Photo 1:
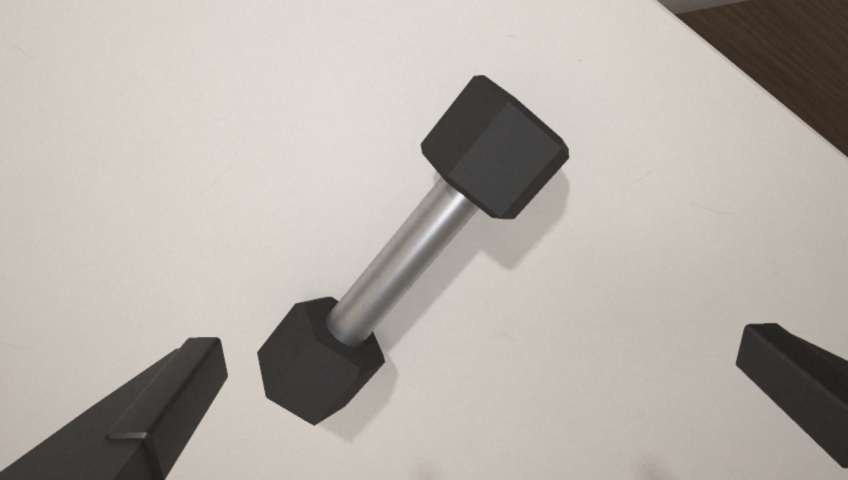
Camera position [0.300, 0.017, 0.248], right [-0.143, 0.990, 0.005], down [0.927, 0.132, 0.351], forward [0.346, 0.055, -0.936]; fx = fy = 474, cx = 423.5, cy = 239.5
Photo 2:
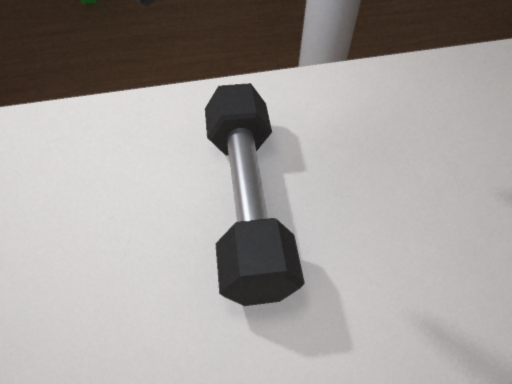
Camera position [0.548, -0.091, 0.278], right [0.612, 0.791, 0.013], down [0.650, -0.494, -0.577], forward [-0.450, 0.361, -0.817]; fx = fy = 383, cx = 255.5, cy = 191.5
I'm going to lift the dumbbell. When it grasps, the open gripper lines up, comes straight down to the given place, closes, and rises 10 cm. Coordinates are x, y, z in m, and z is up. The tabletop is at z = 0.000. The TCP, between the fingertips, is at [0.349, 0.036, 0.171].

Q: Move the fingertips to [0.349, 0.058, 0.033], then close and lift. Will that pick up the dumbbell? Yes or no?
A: No

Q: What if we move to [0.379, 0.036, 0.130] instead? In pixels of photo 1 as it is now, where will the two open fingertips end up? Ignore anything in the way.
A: [279, 361] and [612, 353]
